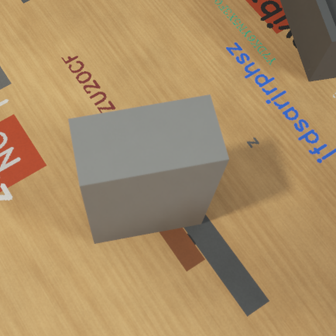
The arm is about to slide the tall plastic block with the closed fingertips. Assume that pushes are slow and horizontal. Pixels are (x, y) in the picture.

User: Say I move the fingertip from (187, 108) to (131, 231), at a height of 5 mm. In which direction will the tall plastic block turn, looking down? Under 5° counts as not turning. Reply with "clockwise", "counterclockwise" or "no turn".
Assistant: clockwise
